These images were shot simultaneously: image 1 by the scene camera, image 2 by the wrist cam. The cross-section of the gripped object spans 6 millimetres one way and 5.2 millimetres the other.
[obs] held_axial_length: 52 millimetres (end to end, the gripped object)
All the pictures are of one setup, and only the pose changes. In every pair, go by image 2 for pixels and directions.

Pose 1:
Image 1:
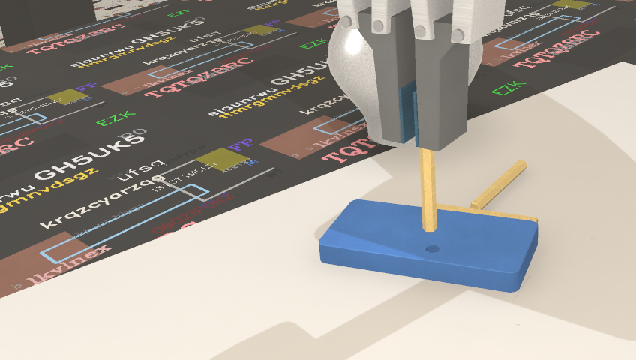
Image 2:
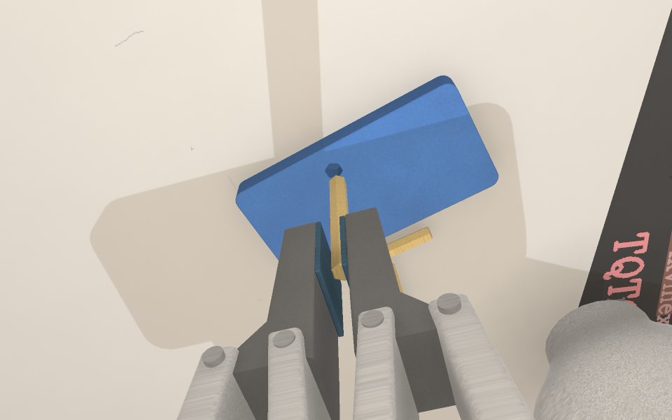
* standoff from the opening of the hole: 9.0 mm

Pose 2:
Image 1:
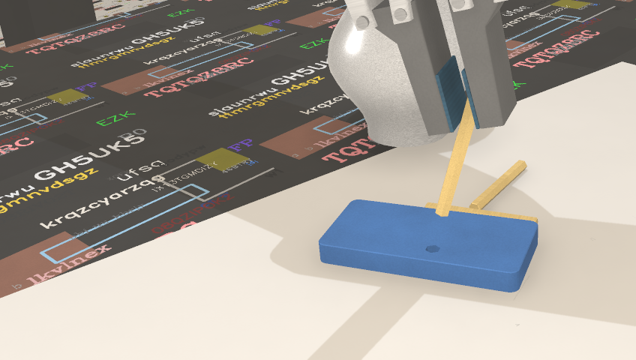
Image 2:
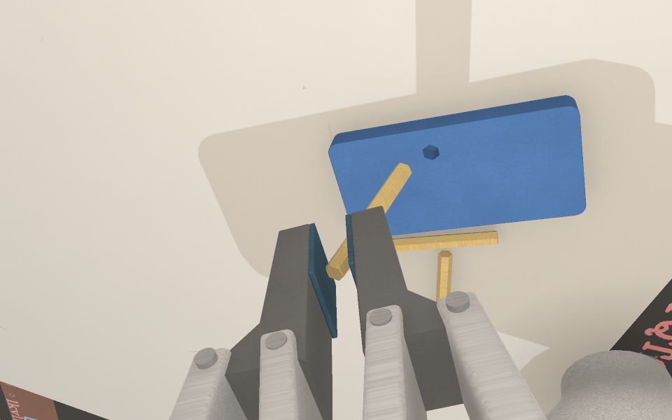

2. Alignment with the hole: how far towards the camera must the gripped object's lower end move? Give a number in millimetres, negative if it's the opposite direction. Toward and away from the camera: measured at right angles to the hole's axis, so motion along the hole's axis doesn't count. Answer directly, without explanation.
-3.6
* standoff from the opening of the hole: 21.3 mm

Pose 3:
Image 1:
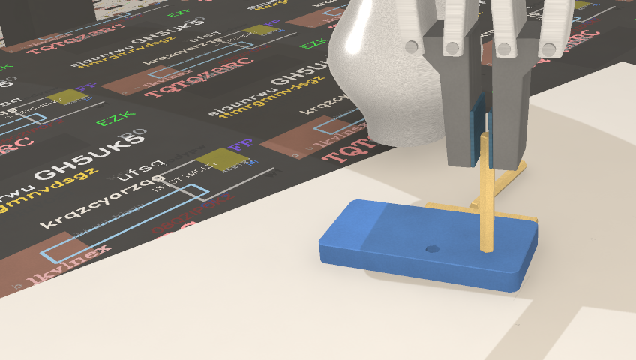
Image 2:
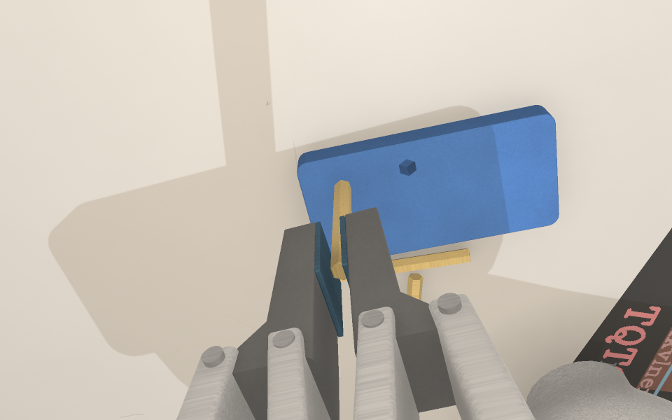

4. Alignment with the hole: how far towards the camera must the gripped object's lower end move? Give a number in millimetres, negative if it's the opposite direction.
+2.0
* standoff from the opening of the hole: 3.0 mm

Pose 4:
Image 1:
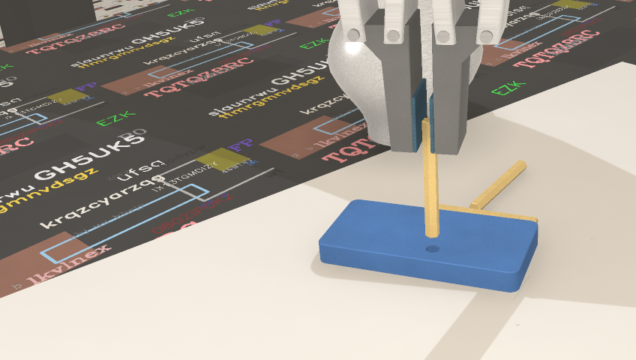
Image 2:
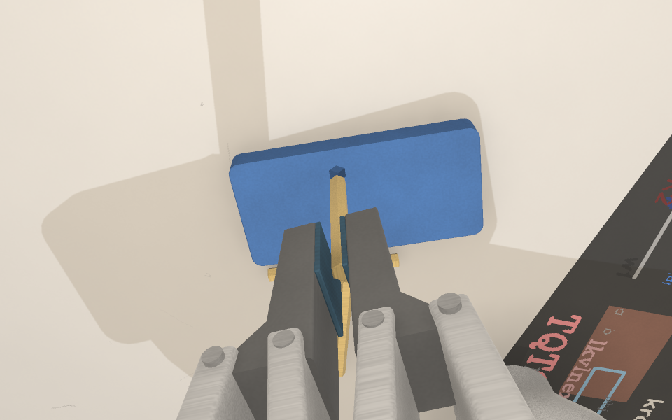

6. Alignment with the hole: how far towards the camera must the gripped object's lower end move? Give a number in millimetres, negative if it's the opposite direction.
0.0
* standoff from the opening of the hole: 6.8 mm
